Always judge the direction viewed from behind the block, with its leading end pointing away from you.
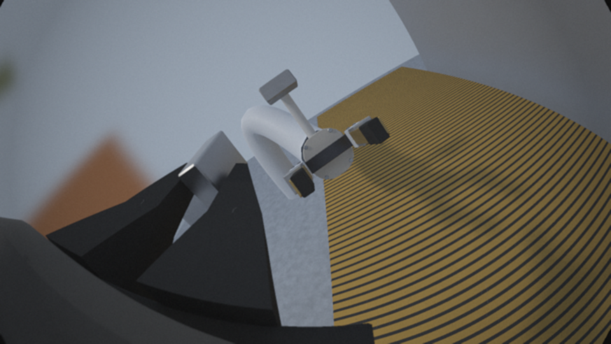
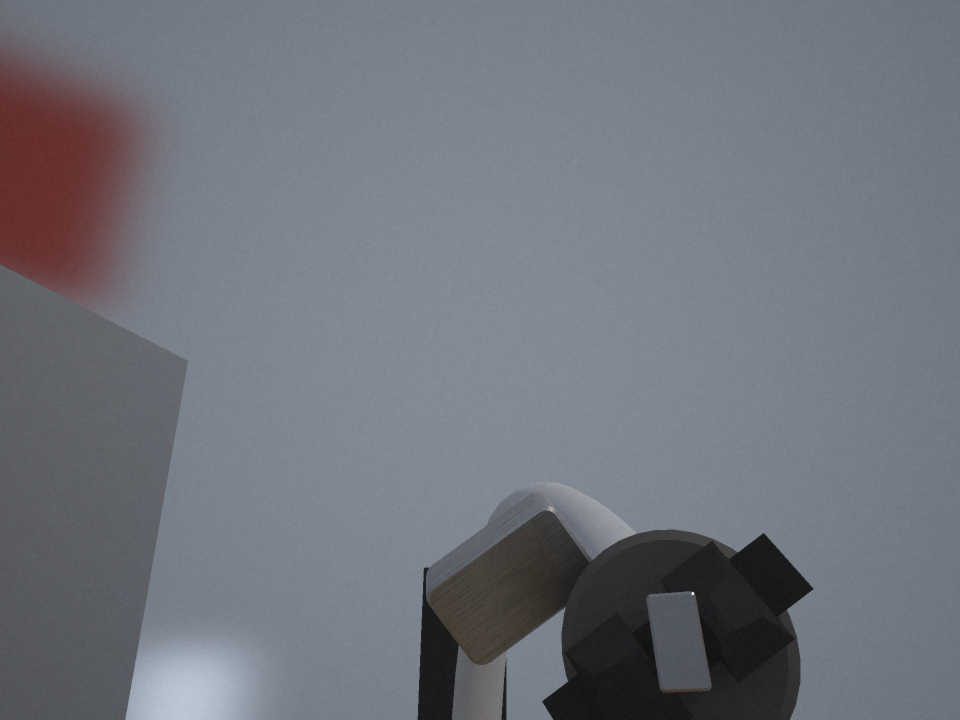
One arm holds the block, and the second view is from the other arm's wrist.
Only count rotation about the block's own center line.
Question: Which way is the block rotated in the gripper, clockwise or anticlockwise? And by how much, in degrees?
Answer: 31° anticlockwise

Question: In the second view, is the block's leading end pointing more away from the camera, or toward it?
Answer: Toward

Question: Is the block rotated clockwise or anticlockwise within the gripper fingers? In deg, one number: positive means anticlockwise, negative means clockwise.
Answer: 31
